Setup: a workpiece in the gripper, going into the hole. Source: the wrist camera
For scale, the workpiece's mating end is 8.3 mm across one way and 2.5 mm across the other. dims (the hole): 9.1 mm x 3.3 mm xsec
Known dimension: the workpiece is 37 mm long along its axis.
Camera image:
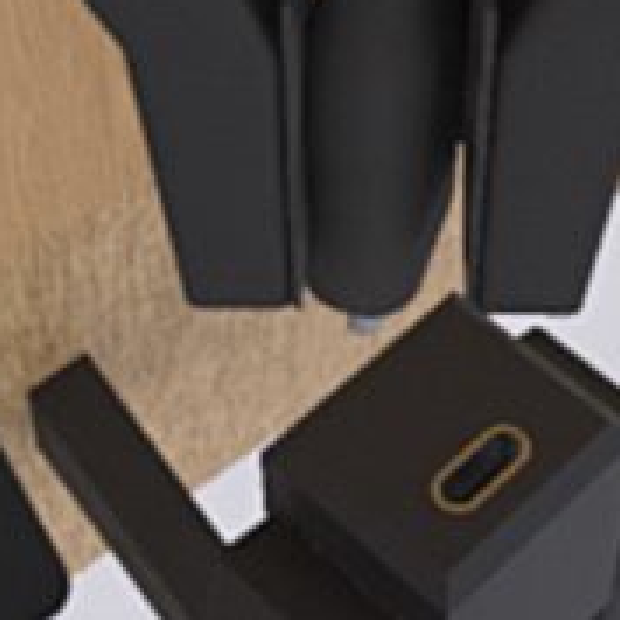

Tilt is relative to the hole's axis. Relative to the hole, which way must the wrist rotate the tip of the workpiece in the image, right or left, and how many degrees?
Right, 2 degrees
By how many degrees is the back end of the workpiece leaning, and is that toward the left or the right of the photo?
2°, toward the right.
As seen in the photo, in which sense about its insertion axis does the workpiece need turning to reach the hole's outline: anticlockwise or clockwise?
clockwise
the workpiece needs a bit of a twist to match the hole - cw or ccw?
cw
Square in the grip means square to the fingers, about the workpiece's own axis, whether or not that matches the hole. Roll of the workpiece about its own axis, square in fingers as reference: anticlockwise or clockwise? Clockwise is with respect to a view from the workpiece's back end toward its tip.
Clockwise
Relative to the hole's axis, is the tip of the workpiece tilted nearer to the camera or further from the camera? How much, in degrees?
1 degree further
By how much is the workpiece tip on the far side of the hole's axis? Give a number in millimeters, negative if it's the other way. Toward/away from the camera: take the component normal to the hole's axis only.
-3
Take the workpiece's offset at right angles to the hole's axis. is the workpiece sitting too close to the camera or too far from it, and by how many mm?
too close to the camera, 3 mm
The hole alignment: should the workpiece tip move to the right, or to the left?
Right
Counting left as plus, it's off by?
9 mm
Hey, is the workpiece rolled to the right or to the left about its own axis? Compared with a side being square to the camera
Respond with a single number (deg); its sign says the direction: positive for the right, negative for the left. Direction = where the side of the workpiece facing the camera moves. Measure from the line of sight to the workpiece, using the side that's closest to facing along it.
-15
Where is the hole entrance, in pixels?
x=481, y=468
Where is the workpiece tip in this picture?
x=376, y=292
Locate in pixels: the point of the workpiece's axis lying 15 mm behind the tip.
x=383, y=161
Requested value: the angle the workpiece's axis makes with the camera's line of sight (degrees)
35
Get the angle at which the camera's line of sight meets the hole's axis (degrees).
32
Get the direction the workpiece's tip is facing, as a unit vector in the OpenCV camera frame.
[-0.02, 0.62, 0.78]
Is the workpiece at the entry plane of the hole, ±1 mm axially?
No
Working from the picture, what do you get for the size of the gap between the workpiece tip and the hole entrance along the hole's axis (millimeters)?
29
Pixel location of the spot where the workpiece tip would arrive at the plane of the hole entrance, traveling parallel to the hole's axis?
x=375, y=498
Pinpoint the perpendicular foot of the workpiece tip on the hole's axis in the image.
x=498, y=260
